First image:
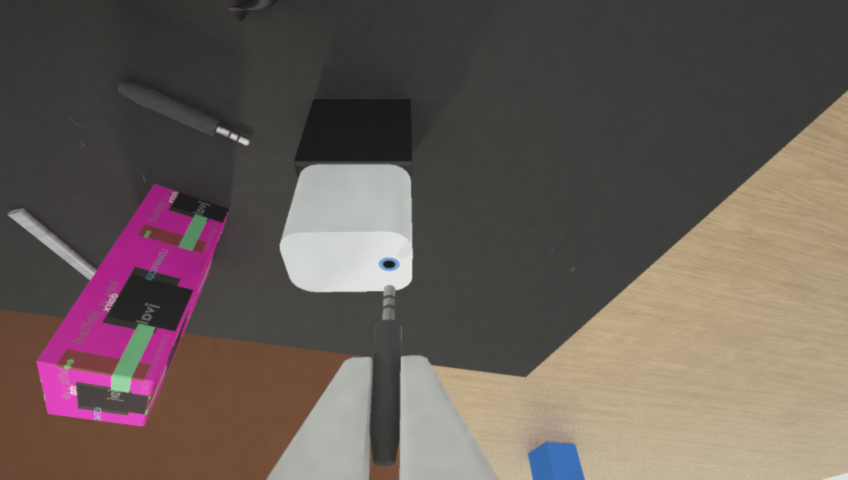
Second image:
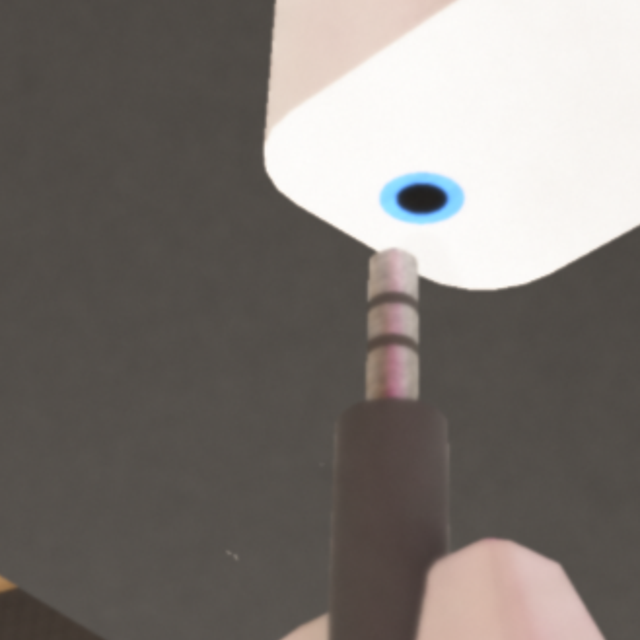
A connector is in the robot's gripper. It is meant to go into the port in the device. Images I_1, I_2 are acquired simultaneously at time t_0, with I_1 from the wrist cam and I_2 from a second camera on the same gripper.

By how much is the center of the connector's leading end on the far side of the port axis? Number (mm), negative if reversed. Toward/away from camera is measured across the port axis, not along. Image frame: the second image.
-1.8
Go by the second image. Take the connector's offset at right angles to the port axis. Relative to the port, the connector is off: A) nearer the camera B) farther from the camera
A
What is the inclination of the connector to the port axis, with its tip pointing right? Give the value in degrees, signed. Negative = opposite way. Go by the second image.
0
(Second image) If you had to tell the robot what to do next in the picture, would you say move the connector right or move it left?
I'd say move it right.
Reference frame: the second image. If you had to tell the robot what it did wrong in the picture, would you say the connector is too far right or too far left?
I'd say it's too far left.
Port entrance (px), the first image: (389,264)
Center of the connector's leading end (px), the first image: (389,287)
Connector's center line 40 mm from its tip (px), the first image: (385,420)
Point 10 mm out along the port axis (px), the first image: (388,290)
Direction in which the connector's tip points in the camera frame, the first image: [-0.03, -0.73, 0.69]
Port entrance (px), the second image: (421,198)
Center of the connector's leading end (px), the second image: (393,257)
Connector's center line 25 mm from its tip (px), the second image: (389,579)
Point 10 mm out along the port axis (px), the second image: (422,307)
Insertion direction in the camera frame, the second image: [-0.06, -0.76, 0.64]
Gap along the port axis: 6.8 mm
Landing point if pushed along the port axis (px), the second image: (394,183)
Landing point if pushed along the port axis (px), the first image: (390,270)
